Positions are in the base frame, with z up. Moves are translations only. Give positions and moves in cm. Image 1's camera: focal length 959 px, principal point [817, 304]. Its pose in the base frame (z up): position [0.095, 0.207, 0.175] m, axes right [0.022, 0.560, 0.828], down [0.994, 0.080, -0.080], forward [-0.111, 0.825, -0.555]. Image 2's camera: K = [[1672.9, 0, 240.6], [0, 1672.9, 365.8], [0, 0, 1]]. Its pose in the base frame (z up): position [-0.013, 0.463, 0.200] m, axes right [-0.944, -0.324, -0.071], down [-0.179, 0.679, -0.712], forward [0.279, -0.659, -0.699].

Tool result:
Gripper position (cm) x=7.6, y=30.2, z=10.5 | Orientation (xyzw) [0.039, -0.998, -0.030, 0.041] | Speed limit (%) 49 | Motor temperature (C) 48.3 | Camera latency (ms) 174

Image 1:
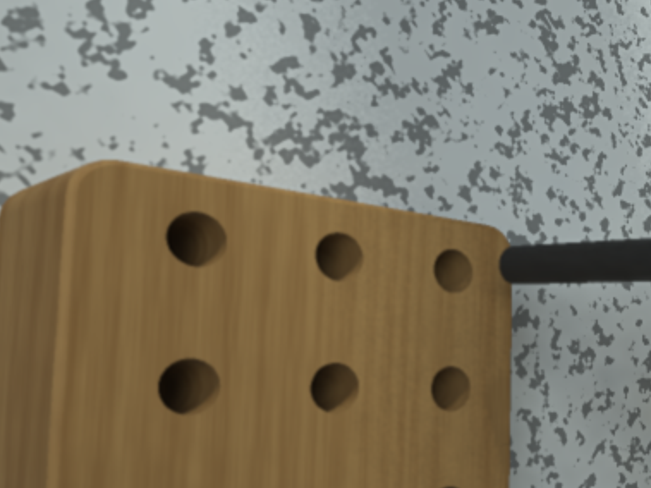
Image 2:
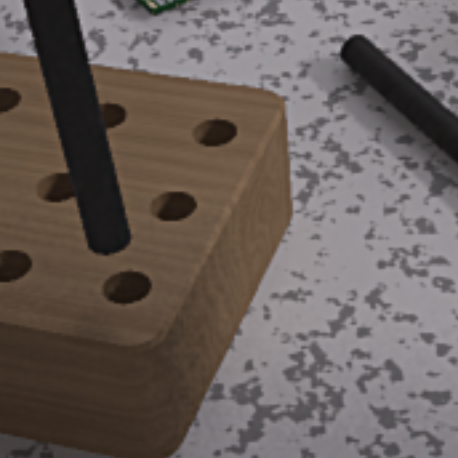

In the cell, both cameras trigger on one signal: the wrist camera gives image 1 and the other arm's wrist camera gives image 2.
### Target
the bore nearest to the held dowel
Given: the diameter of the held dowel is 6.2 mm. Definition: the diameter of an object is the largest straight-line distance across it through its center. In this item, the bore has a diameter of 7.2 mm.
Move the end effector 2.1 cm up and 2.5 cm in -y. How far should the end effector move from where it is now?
x=0.0, y=-2.5, z=2.1
